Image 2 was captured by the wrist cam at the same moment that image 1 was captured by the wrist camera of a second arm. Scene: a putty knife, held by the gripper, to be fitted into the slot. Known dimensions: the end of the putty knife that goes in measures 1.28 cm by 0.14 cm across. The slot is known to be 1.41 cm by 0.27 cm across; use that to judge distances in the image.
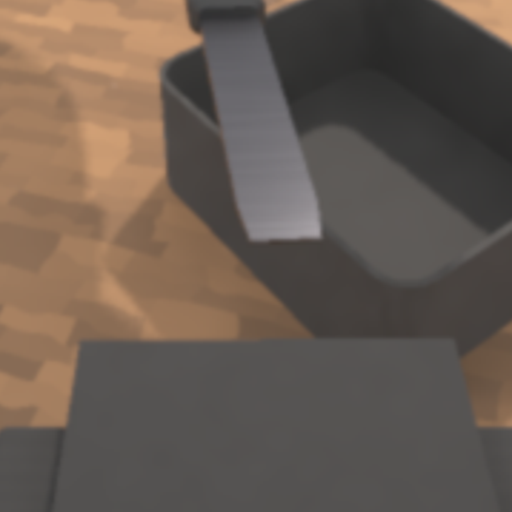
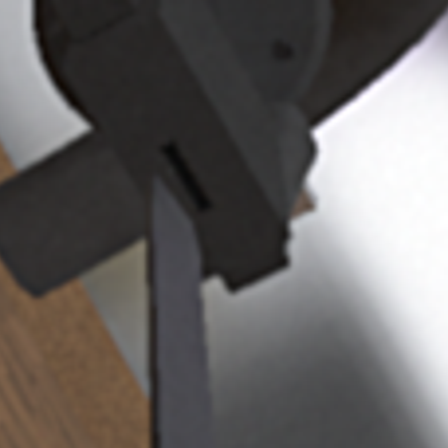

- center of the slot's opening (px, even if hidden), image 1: [233, 396]
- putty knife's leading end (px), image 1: [285, 240]
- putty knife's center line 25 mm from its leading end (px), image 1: [261, 145]
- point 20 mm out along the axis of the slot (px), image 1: [231, 286]
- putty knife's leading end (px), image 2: [170, 197]
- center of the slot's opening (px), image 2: [185, 178]
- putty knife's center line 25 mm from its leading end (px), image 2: [175, 291]
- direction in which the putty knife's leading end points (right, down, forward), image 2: [0.03, -0.49, 0.87]
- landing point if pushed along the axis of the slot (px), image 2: [173, 132]
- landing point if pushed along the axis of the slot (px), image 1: [298, 383]
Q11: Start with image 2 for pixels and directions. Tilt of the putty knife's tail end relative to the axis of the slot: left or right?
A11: right
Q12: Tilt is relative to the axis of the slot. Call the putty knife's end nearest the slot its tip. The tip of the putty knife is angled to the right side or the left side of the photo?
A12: It is angled to the left side.
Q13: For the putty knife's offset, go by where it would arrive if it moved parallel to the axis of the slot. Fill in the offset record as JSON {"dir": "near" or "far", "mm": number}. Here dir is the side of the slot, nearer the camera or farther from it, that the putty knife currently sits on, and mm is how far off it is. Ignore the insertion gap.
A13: {"dir": "near", "mm": 8.4}
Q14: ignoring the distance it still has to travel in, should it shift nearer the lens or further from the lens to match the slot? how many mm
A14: further from the lens, 8.4 mm
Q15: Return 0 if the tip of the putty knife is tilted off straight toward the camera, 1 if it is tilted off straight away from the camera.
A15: 0
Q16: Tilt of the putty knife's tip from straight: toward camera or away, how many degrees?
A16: Toward, 6.0°
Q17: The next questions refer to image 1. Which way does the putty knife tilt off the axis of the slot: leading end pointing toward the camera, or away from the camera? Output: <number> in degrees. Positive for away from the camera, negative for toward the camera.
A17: -0.4
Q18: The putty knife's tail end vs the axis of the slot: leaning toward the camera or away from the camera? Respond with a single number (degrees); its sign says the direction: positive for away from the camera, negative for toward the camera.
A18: 0.4
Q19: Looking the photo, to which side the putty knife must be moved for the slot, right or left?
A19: Left
